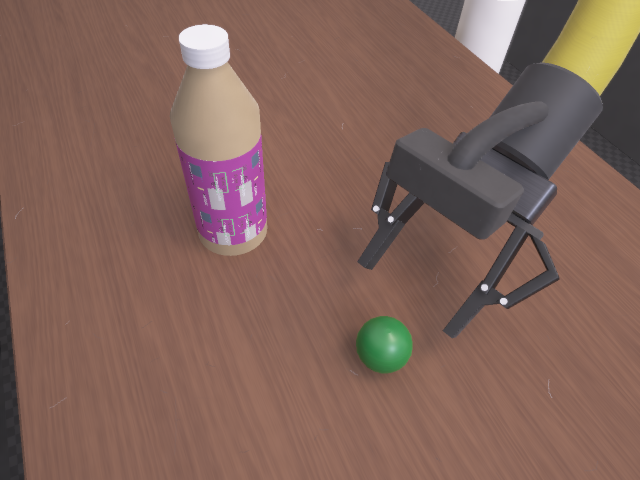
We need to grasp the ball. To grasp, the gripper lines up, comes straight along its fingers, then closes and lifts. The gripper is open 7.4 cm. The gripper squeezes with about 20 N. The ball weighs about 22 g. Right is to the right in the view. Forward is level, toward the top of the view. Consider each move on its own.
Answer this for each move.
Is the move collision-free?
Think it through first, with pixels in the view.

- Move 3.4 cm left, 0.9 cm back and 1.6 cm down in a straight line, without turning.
Path of the gripper's tip: [404, 298] to [357, 319]
Height above the table: 3.3 cm to 1.6 cm
After 2.5 cm, a finger hits the ball at [411, 344].
Answer: No

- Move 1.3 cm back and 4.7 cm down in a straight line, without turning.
Path of the gripper's tip: [404, 298] to [396, 342]
Height above the table: 3.3 cm to -1.4 cm
After 2.8 cm, a finger hits the table at [362, 289].
Answer: No

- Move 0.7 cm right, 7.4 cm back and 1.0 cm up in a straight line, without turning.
Path of the gripper's tip: [404, 298] to [431, 387]
Height above the table: 3.3 cm to 4.3 cm
After 4.8 cm, a finger hits the ball at [383, 316].
Answer: No
